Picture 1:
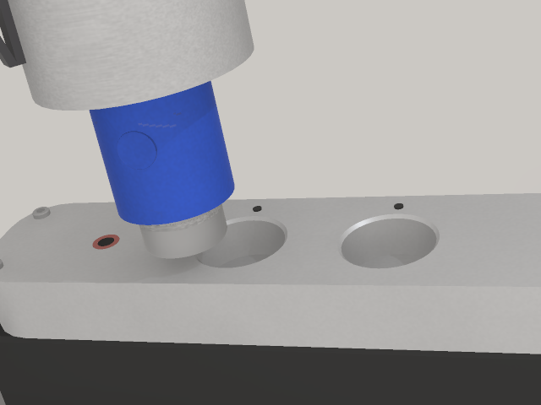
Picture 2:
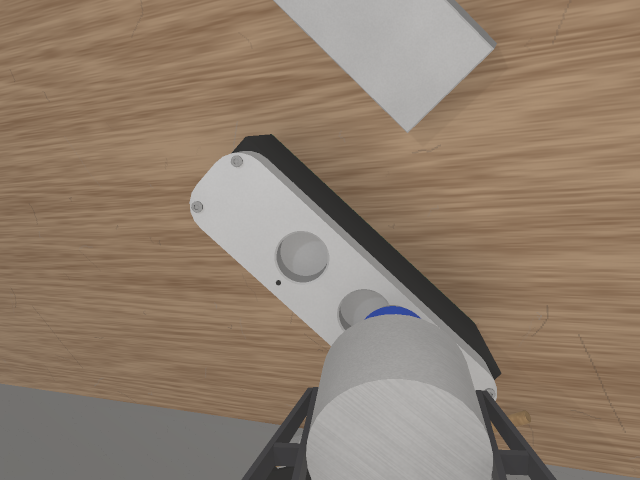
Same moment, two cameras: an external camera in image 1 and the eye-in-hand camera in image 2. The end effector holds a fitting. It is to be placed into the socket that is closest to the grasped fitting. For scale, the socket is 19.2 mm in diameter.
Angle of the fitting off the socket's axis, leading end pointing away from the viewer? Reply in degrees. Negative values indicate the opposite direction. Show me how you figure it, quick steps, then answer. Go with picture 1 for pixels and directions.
If it were straight, the fitting would be seen about 61° from end-on
It's seen about 66° from end-on
Its back end leans 66 - 61 = 5° away from the viewer, so its leading end points toward the viewer
Answer: -5
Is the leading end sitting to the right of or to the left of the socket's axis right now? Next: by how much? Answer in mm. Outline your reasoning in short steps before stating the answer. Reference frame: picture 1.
Leading end at (186, 239), socket at (239, 241)
Gap along the axis ≈ 3.9 mm
Pushed straight in, it lands at (191, 254)
Its miss has a component of 50.7 px to the left
Scale that way ≈ 4.74 px/mm
Offset = 50.7 / 4.74 = 10.7 mm
Answer: 10.7 mm left
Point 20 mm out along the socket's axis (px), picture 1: (220, 157)
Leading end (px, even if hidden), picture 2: (392, 326)
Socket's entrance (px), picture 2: (364, 315)
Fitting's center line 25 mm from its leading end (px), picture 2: (394, 360)
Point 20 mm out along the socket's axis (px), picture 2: (363, 336)
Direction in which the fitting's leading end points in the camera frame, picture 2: [0.11, -0.27, 0.95]
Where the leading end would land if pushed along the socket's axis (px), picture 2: (392, 322)
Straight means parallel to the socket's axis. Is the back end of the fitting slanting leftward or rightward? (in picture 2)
It slants leftward.
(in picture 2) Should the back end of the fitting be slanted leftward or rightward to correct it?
It should be slanted rightward.
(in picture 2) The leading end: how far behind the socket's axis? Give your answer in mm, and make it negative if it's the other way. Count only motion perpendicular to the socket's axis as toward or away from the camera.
3.1
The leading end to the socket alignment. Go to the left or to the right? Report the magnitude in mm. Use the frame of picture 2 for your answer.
10.3 mm left
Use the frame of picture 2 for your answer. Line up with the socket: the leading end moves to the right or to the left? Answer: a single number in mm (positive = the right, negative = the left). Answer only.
-10.3
